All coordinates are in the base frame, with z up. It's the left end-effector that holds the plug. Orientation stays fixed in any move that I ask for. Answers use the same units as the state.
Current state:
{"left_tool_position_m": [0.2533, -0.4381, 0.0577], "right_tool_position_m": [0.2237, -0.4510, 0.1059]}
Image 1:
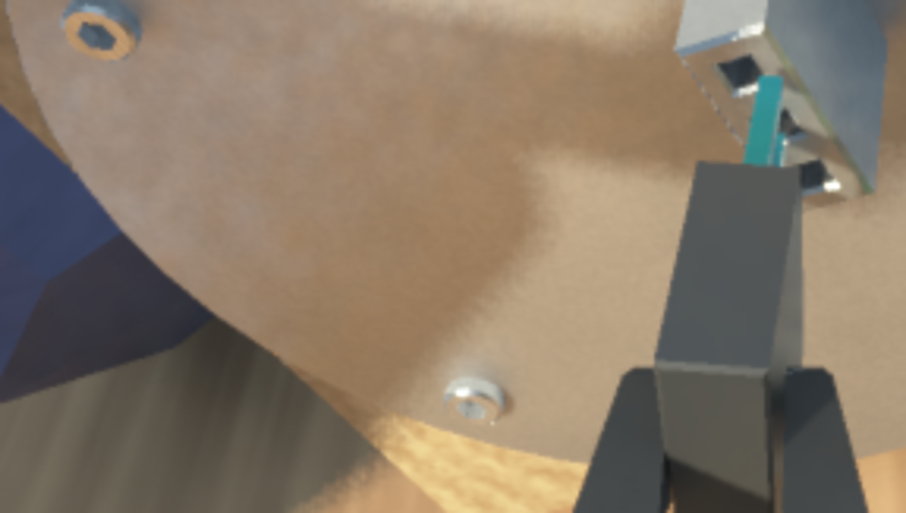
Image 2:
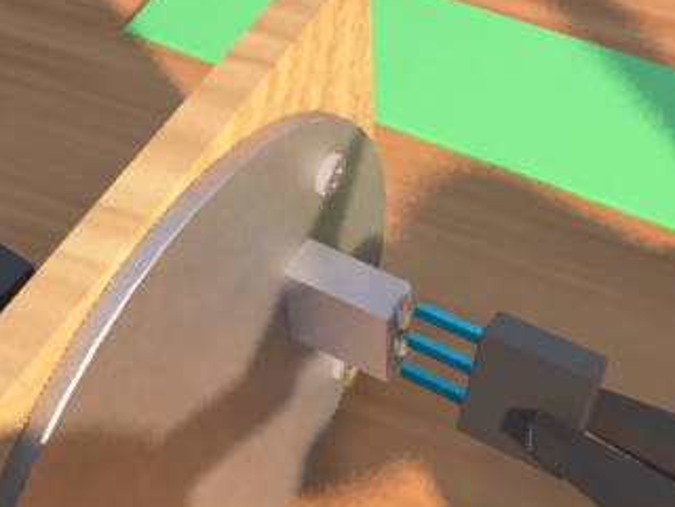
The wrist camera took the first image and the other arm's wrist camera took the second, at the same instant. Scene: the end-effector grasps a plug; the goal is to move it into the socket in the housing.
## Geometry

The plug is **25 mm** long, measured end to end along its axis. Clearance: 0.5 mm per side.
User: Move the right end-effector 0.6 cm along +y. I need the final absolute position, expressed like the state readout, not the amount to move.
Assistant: [0.2237, -0.4450, 0.1059]
